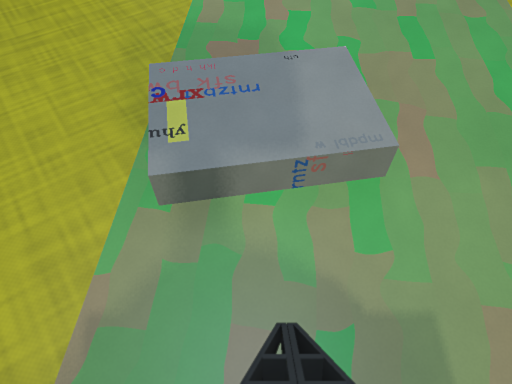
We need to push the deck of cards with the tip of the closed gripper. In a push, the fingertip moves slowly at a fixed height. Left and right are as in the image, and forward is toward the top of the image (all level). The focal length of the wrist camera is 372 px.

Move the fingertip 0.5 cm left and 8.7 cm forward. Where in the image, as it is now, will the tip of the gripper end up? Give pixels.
[266, 126]

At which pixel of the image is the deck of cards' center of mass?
[261, 117]

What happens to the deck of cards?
It slides along with almost no turn.
